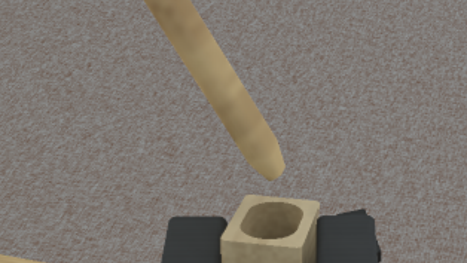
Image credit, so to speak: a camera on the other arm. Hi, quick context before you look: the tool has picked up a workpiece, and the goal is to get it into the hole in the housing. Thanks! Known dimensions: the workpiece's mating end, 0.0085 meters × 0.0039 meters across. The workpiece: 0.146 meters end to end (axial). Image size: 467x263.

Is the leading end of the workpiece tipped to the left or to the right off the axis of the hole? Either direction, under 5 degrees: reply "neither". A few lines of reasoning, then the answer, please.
Leading end at (277, 173)
20 mm back along its center line: (203, 56)
If it were straight, that would be at (278, 40)
The difference has a component of 75.9 px to the left
At about 7.14 px/mm, that's 75.9 / 7.14 = 10.6 mm
Its back end leans asin(10.6 / 20) = 32° that way, so its leading end points to the right
=> Right

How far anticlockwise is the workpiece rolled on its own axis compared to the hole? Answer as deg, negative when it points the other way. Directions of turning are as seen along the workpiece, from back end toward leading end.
2

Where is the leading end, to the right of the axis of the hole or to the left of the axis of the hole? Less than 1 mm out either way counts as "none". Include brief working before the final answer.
Leading end at (277, 173), hole at (272, 219)
Gap along the axis ≈ 5.7 mm
Pushed straight in, it lands at (276, 208)
Its miss has a component of 4.5 px to the right
Scale that way ≈ 6.63 px/mm
Offset = 4.5 / 6.63 = 0.7 mm
=> none

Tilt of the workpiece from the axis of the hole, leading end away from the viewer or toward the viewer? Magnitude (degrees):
Toward, 8 degrees

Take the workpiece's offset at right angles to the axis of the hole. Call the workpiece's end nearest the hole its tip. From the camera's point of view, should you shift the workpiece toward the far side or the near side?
The near side

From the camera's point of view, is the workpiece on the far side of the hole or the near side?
The far side

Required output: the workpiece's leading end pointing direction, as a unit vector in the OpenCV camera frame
[0.51, 0.79, 0.34]

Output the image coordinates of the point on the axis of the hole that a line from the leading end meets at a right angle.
(272, 184)

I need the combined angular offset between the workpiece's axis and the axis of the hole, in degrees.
33 degrees
